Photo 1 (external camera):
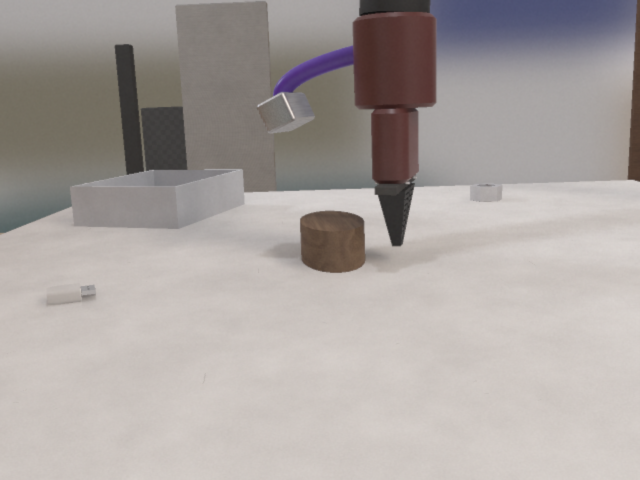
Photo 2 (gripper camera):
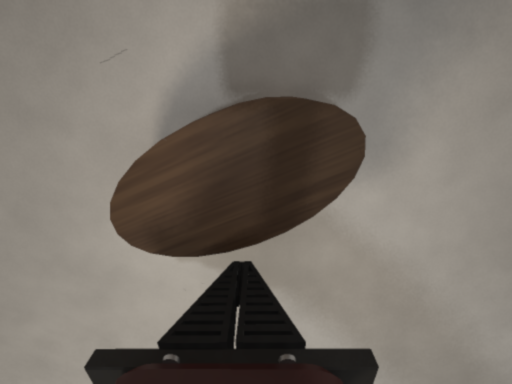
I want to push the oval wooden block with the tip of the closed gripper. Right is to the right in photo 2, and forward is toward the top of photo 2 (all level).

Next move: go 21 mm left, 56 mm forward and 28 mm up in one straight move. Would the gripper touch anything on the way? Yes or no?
Yes
